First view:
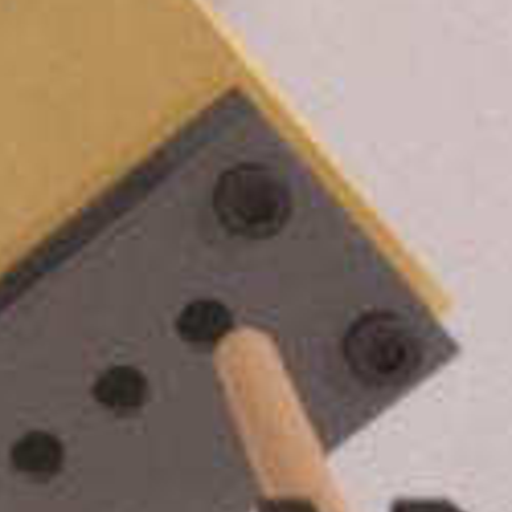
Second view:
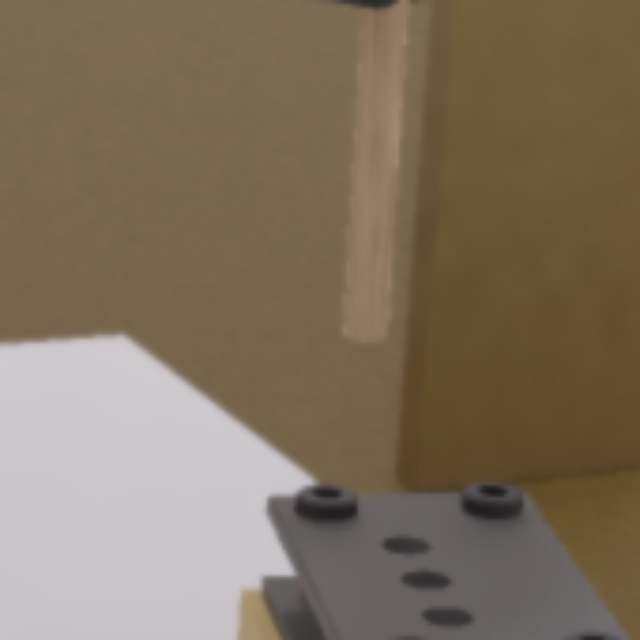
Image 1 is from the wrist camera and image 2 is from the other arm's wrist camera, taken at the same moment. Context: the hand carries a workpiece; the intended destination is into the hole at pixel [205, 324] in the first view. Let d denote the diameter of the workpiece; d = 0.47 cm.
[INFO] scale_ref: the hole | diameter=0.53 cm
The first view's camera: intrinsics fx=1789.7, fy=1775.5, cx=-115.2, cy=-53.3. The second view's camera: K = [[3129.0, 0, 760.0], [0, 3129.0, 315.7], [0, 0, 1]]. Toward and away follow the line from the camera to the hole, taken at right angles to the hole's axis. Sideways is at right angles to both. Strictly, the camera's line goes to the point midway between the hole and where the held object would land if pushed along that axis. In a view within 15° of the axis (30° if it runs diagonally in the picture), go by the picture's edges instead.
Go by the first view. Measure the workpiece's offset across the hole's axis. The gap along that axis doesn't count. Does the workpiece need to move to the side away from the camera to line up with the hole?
Yes

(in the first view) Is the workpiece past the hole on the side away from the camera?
No
